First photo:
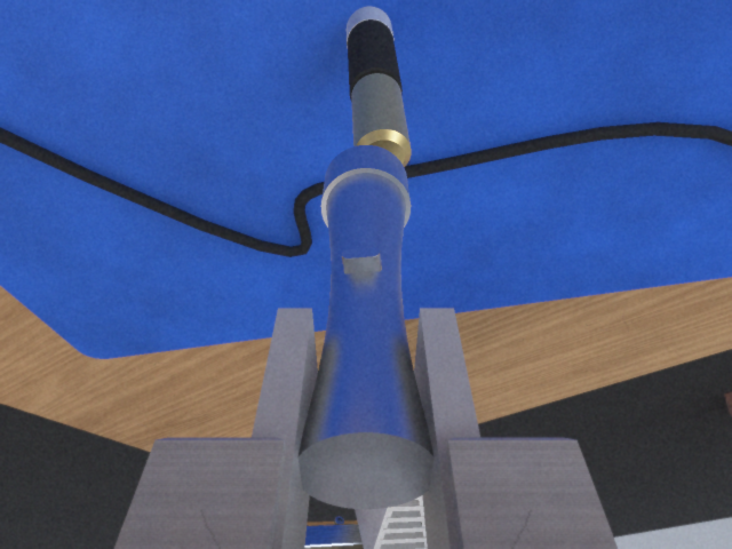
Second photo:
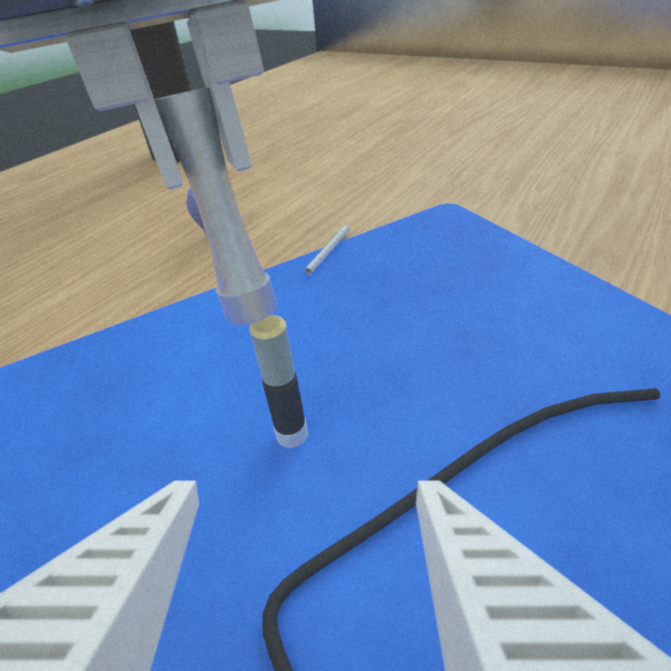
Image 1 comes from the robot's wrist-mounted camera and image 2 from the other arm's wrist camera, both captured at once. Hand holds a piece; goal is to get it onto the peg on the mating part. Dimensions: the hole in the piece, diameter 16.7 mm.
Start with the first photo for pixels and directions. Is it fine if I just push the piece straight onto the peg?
No. Tilt the piece's rear end 11 degrees away from the viewer, pivoting on its leading end. Move the piece 5.3 mm to the right and 0.6 mm toward the viewer. Then push it straight on.
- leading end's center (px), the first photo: (366, 183)
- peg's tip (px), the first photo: (383, 158)
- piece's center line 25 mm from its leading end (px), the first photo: (366, 235)
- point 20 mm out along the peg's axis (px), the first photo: (388, 206)
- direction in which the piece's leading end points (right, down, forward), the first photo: [0.00, -0.62, 0.78]
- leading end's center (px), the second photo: (251, 311)
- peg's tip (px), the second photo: (266, 323)
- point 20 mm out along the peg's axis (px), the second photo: (258, 286)
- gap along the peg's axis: 9.4 mm
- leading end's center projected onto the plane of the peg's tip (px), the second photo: (256, 328)
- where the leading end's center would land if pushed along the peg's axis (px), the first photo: (364, 162)
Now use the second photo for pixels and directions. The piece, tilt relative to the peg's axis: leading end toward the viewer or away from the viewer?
toward
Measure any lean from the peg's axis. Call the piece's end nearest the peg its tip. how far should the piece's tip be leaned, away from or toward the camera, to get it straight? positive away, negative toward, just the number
+11°
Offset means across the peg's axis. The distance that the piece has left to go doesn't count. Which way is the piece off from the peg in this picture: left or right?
left
